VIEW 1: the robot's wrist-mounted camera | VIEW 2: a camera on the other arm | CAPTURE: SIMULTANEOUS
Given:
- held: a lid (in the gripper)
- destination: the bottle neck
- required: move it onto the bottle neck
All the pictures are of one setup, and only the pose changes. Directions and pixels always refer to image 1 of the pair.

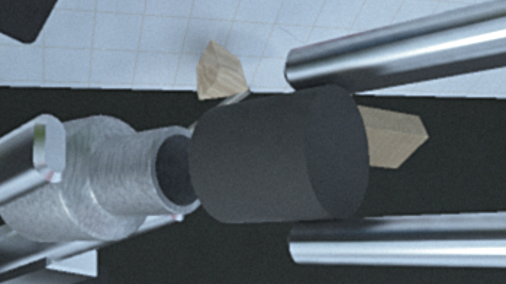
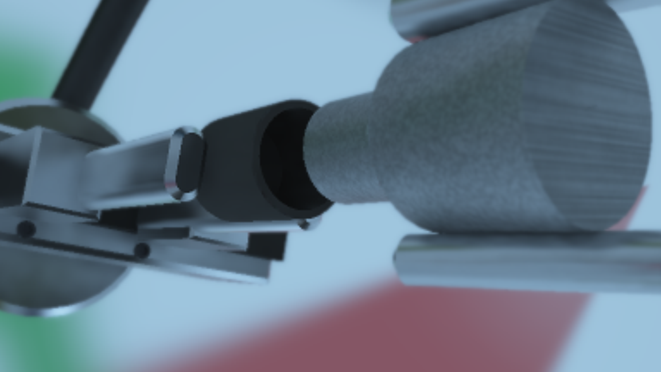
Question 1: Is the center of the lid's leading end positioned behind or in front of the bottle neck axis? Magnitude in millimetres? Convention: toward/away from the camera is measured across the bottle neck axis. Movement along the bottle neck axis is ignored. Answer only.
0.0 mm
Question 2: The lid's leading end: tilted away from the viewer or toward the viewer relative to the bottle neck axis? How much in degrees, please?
0°

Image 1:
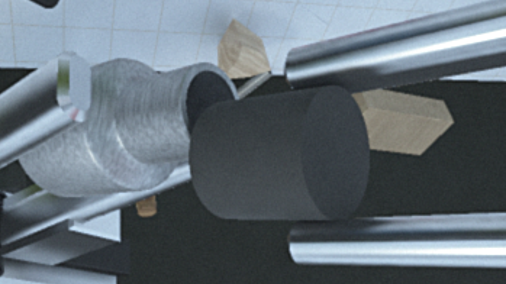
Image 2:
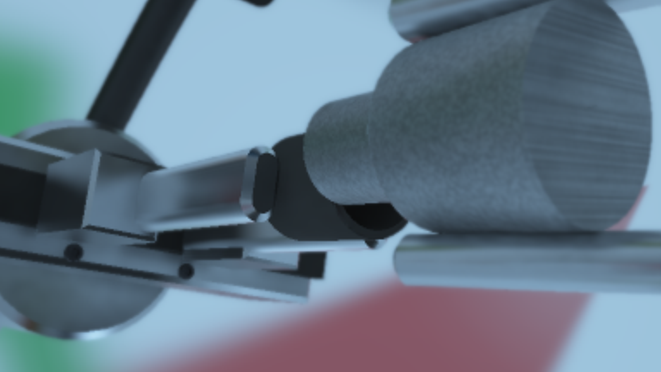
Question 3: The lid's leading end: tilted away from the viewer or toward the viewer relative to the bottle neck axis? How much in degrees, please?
Away, 1°

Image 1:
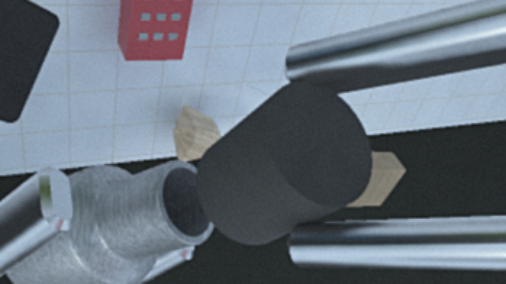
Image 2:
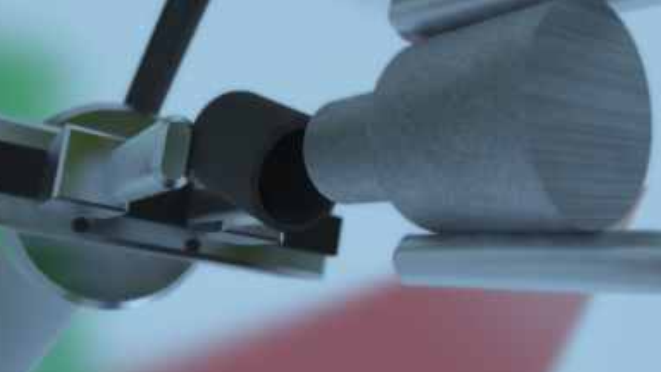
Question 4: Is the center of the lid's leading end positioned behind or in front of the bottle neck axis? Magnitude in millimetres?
Behind, 2.9 mm
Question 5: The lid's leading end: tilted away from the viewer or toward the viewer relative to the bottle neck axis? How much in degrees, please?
Away, 19°
